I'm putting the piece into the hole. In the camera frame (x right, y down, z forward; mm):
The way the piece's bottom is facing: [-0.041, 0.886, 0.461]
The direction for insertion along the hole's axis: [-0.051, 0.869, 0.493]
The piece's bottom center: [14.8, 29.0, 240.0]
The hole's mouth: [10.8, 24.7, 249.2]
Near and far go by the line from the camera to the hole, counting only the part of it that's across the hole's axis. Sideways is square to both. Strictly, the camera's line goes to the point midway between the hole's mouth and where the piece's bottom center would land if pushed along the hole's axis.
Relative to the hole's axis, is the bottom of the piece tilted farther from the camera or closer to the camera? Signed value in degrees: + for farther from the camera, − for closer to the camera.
-2
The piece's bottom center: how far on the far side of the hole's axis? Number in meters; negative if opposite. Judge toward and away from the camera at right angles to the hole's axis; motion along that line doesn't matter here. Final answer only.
-0.0096
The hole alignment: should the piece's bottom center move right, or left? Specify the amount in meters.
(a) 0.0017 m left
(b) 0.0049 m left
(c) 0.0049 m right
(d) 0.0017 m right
b
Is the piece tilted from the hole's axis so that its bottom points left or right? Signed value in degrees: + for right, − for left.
1
